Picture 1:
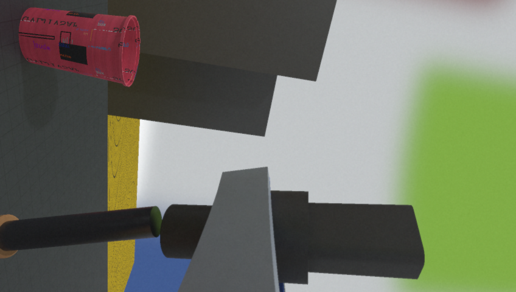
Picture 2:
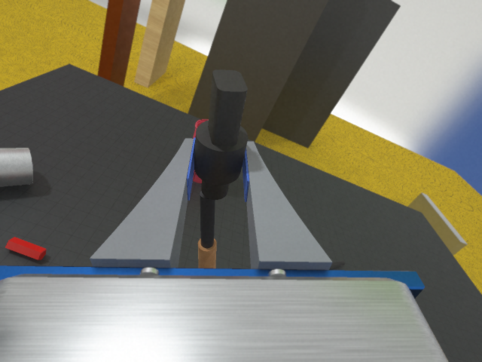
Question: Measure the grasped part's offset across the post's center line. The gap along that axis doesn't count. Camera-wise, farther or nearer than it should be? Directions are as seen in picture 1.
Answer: Farther
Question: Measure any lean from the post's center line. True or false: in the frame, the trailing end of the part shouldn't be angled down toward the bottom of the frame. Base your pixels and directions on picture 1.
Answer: True
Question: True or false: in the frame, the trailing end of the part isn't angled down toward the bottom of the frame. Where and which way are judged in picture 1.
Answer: False
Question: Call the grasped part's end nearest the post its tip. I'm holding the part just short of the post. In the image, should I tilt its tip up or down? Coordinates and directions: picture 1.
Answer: Down
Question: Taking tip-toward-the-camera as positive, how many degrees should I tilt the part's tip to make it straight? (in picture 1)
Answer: 1.7 degrees
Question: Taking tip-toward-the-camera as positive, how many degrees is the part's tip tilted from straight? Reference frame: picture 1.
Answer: -1.7 degrees
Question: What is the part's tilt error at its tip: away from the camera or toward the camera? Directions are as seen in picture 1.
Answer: The tip is off by 1.7° away from the camera.
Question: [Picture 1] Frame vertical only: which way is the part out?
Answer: Toward the bottom
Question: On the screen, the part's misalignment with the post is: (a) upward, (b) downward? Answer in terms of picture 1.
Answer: (b) downward
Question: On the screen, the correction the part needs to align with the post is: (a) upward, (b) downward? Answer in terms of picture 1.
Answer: (a) upward
